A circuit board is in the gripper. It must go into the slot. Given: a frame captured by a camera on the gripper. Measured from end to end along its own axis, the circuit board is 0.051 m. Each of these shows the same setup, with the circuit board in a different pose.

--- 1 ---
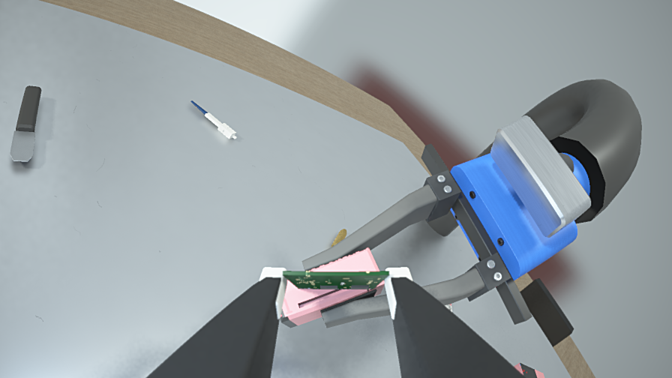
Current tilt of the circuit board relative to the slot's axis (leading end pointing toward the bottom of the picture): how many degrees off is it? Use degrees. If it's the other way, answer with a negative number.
-7

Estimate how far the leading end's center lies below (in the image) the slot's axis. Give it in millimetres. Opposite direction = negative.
-2

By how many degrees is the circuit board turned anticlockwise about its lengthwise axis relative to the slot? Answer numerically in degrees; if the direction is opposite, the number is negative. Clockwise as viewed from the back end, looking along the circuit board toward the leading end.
-21

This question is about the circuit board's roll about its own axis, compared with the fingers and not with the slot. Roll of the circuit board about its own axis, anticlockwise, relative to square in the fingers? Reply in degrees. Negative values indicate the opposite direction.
0

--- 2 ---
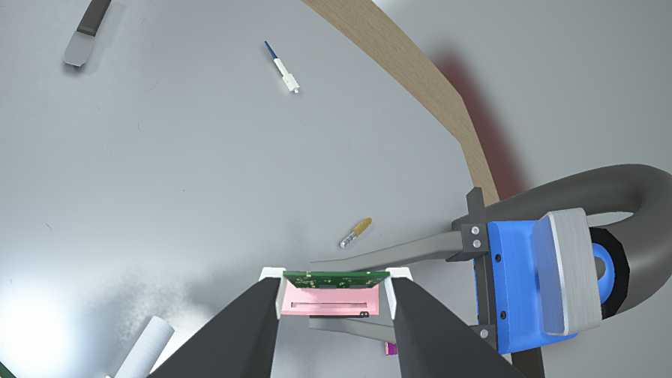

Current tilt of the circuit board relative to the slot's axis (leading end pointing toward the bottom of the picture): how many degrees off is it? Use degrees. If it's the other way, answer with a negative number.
0

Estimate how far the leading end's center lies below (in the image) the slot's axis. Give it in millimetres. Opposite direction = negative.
-9

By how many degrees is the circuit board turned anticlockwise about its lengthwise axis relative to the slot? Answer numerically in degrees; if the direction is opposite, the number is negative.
0

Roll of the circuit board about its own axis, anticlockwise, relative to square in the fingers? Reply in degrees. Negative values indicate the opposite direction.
0

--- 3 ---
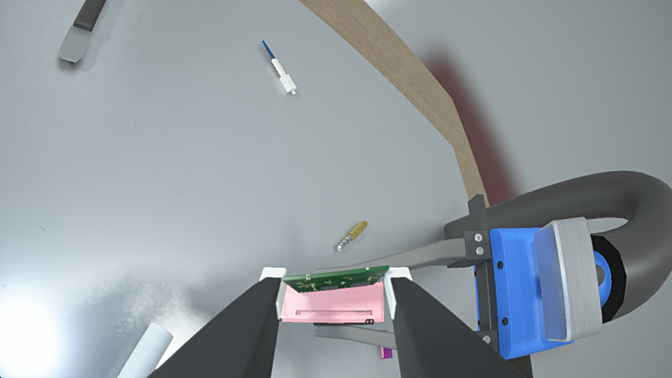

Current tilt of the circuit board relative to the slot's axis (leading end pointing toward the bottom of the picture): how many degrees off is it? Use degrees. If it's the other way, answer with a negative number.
0

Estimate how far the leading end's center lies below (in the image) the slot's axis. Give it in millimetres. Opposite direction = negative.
-13

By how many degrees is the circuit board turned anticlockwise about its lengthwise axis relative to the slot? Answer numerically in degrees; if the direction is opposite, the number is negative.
6

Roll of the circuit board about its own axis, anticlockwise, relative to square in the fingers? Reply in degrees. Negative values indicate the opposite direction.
6

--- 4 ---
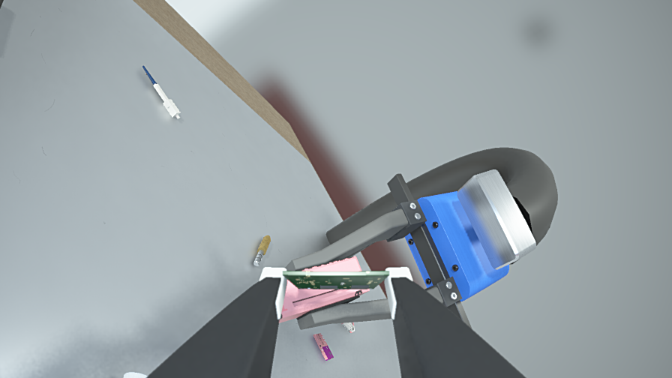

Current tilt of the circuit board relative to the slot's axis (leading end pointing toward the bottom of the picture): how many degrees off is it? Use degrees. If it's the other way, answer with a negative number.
-10

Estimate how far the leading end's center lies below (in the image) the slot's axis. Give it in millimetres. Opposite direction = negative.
-2

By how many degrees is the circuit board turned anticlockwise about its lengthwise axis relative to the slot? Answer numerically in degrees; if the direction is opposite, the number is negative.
-20

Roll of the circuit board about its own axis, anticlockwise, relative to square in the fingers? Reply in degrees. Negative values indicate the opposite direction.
0
